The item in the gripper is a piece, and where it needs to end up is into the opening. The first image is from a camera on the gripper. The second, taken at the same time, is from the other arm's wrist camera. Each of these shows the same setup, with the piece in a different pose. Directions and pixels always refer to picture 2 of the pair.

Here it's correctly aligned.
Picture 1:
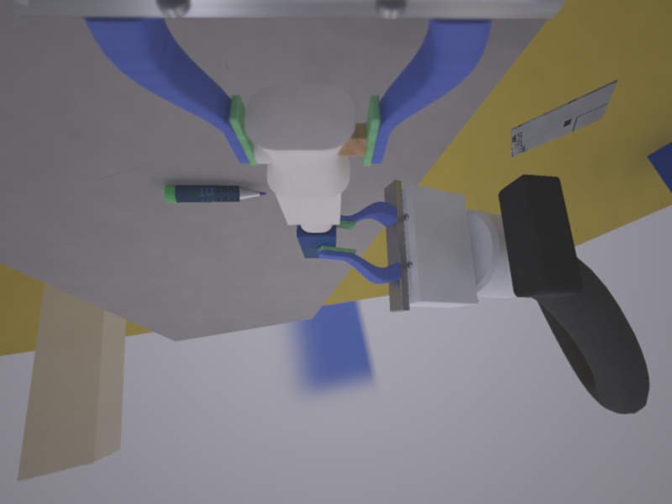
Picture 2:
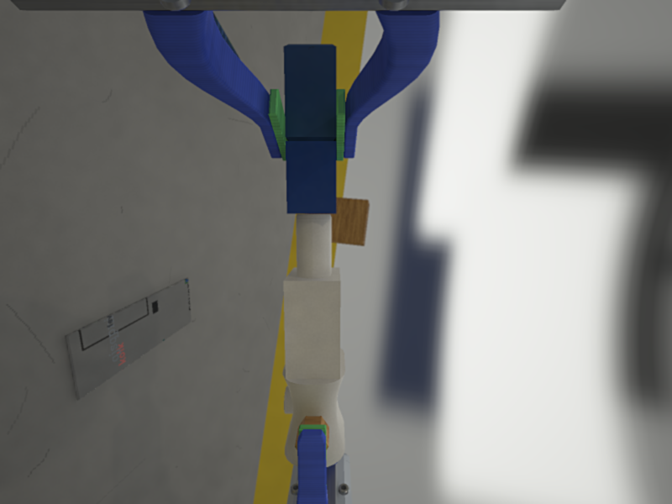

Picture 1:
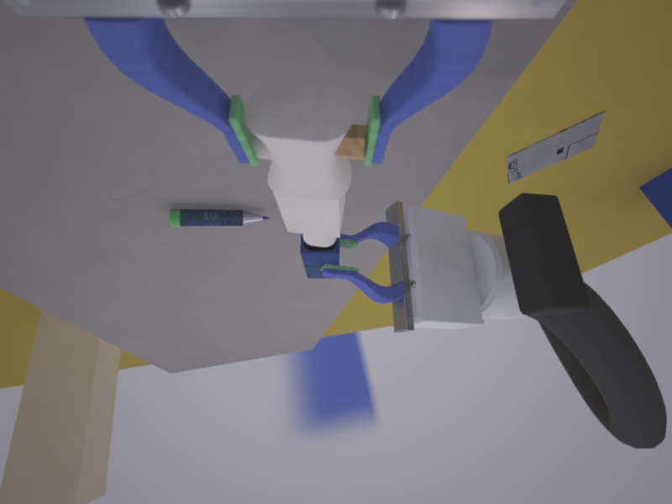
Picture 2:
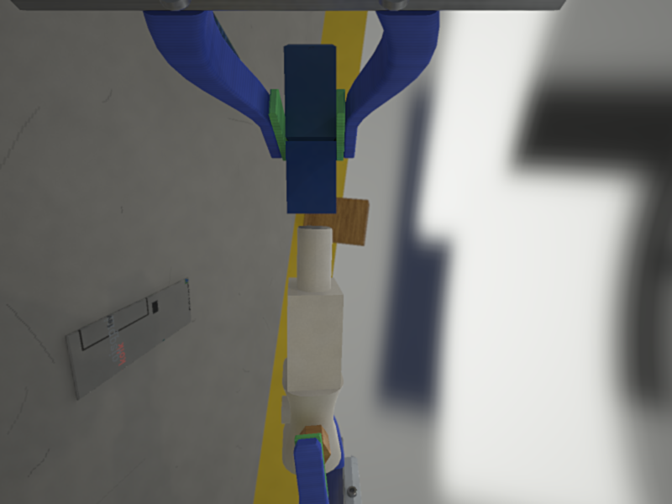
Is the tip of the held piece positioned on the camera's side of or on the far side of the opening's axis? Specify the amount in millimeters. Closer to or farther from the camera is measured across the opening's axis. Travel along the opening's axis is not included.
0.0 mm

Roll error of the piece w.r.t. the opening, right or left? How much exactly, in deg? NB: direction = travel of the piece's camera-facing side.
Right, 8°

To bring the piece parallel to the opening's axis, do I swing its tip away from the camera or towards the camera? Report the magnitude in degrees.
Away, 2°

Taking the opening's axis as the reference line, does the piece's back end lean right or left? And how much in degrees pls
Left, 1°
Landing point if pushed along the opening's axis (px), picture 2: (314, 213)

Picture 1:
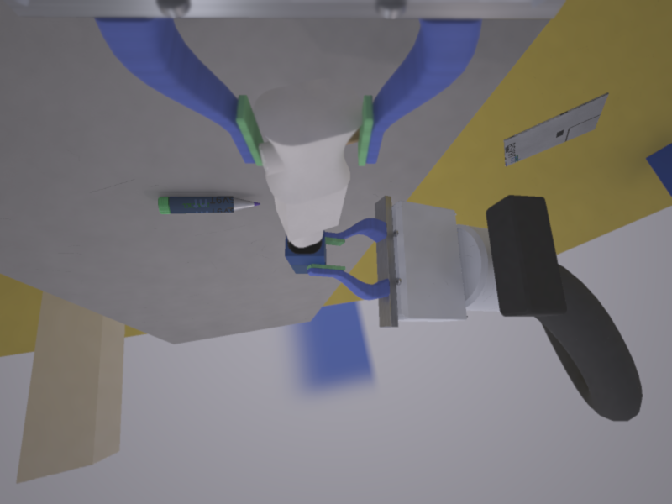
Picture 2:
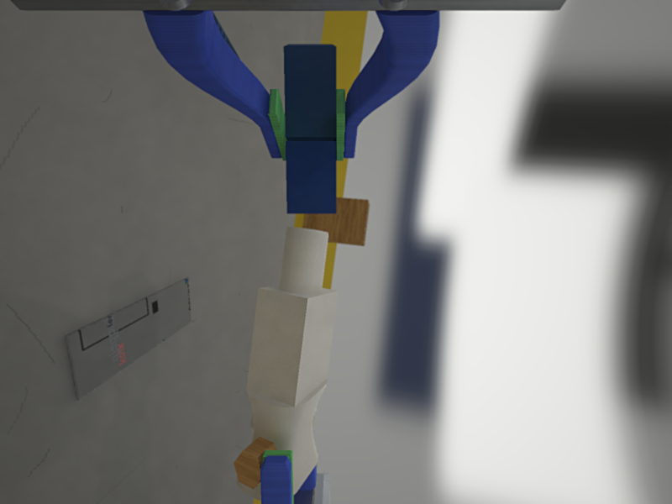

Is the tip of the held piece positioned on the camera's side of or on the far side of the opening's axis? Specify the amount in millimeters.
Camera's side, 1.2 mm

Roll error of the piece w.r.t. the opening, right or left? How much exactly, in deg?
Left, 23°

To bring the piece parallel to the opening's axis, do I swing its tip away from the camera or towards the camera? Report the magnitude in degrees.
Towards, 5°

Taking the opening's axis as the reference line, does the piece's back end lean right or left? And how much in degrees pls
Left, 7°
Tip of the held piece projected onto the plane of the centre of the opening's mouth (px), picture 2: (308, 213)

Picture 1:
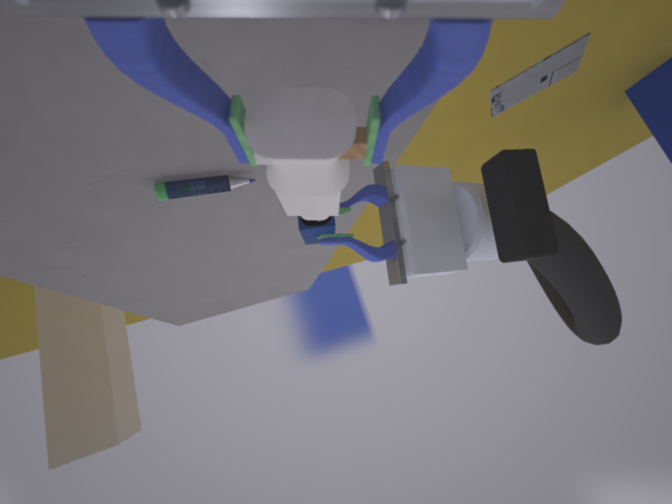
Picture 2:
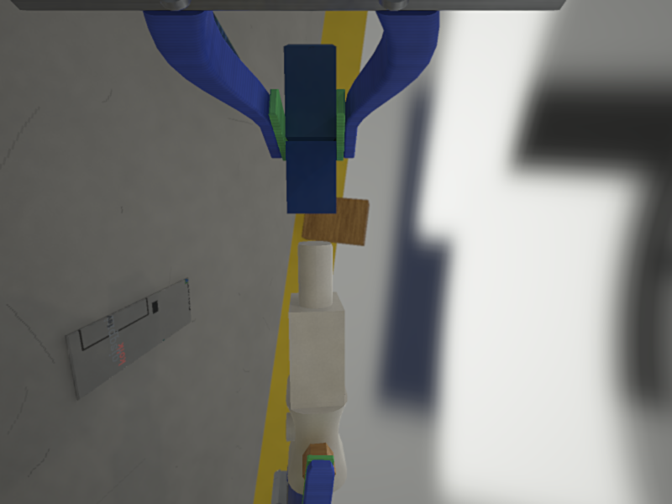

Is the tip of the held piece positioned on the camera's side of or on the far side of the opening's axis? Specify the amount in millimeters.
Camera's side, 0.1 mm

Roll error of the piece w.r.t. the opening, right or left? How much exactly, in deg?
Right, 7°

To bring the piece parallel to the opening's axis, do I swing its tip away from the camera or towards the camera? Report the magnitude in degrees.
0°

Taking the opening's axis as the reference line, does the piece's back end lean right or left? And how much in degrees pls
0°
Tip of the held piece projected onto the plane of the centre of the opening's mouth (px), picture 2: (314, 213)
